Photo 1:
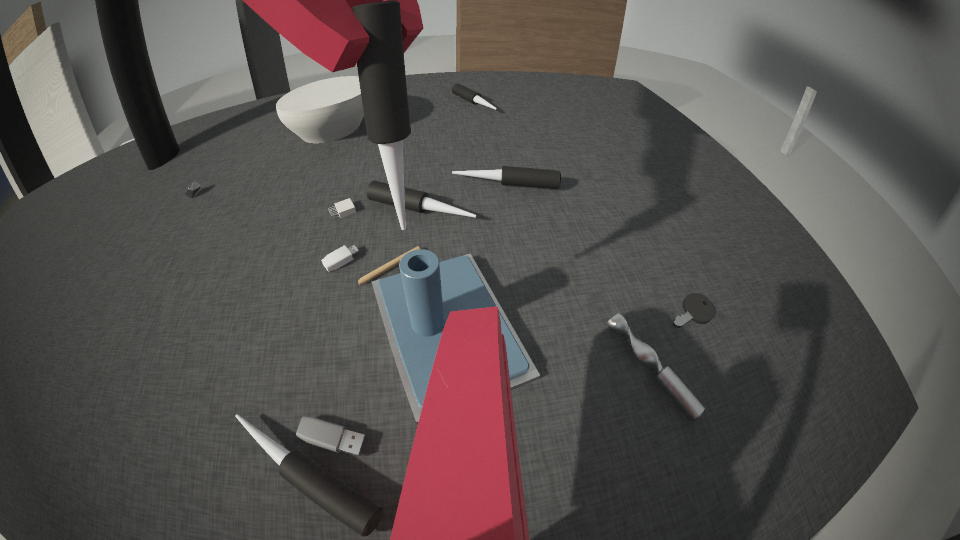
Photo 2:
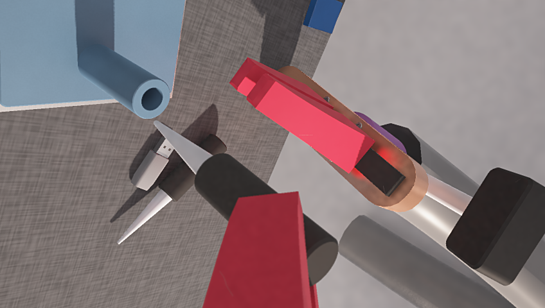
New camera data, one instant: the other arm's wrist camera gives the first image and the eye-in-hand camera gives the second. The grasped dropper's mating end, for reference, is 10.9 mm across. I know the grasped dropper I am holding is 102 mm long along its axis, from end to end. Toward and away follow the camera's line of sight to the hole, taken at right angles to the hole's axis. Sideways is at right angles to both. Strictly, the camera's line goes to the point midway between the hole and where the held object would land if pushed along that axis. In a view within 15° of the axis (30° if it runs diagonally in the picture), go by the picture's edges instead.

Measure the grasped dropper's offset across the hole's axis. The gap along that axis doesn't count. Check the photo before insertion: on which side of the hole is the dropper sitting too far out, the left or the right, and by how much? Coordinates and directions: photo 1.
The left, 5.0 mm
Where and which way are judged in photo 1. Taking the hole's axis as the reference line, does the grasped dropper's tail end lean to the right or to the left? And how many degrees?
left, 1.0°
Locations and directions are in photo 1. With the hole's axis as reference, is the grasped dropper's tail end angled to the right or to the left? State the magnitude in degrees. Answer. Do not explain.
left, 1.0°
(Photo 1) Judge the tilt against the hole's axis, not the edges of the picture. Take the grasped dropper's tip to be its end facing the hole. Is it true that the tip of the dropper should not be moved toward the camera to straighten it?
Yes
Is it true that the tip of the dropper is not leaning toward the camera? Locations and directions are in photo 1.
No
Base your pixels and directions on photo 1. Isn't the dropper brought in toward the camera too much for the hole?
No
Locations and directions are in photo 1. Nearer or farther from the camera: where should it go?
nearer
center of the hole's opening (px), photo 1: (419, 262)
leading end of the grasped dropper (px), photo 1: (403, 228)
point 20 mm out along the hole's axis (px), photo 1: (415, 232)
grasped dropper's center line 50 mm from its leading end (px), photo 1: (388, 129)
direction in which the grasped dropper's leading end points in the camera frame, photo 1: [0.01, 0.75, 0.66]
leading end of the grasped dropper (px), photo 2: (155, 122)
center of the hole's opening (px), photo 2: (152, 99)
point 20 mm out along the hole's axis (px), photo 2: (177, 115)
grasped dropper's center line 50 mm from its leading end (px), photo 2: (219, 178)
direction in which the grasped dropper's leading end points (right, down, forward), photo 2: [-0.64, -0.45, 0.62]
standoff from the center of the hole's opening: 16.7 mm
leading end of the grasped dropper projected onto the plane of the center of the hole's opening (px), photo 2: (135, 107)
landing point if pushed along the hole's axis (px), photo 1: (407, 253)
